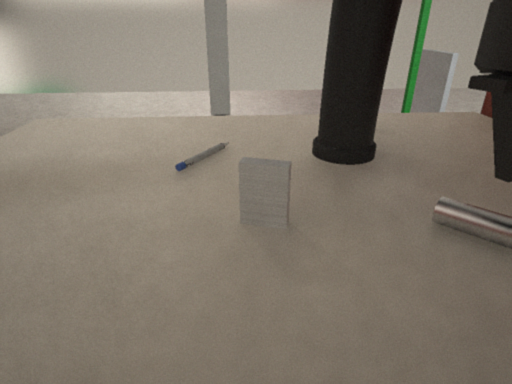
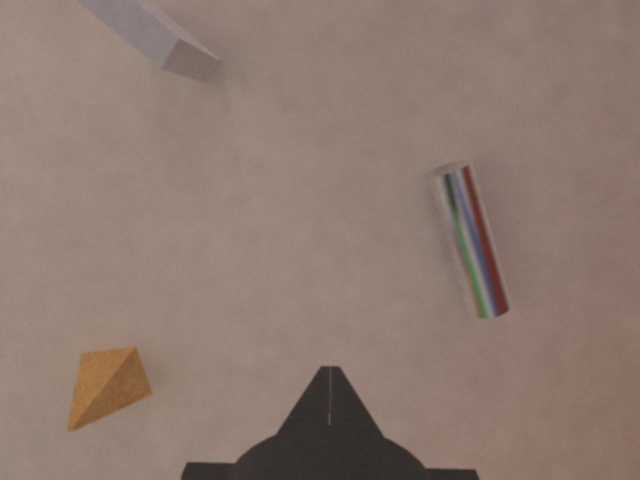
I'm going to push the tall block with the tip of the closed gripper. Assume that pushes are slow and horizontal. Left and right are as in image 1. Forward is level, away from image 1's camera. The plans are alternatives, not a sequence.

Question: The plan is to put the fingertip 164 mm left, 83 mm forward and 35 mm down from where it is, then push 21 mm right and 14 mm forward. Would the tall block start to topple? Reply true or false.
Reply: true

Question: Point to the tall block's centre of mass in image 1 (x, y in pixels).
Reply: [264, 193]

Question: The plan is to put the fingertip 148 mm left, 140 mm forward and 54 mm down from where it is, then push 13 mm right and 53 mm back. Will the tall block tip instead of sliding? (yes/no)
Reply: yes
